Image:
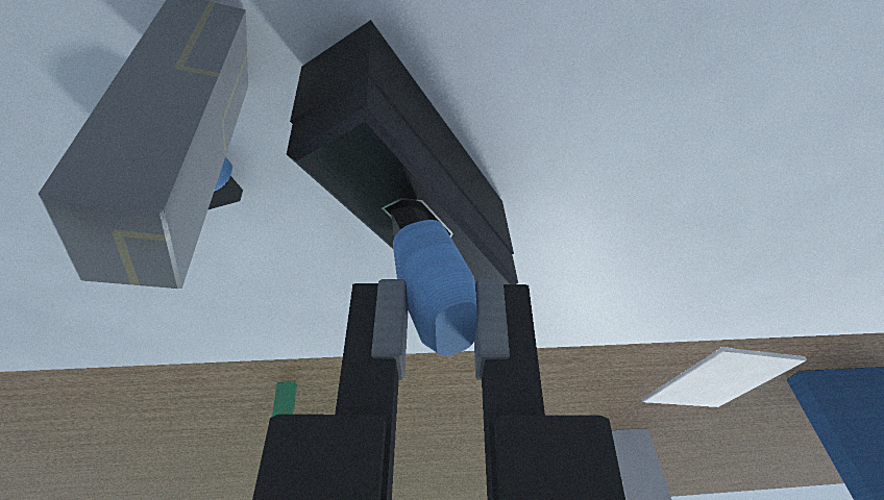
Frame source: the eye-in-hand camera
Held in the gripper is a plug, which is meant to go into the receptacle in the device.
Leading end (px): (410, 238)
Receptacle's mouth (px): (422, 224)
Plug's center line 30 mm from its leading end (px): (451, 319)
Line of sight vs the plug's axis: 44°
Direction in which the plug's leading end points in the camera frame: [-0.36, -0.63, 0.69]
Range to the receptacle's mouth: 13.2 cm
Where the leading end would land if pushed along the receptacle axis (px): (409, 226)
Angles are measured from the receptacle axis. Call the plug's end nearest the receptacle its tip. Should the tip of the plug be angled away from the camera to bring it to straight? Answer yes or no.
no
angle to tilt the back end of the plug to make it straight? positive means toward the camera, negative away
-8°
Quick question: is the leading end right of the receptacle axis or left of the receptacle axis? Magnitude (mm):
Left, 3.4 mm
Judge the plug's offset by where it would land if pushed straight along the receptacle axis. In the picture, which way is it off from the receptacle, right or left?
left
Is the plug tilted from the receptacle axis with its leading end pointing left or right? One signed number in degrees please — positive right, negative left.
-17
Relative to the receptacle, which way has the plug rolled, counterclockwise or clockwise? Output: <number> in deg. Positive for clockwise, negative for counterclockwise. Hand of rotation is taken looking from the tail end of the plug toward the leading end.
+31
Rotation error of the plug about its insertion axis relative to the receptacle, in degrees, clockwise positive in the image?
+31
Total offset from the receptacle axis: 3.5 mm
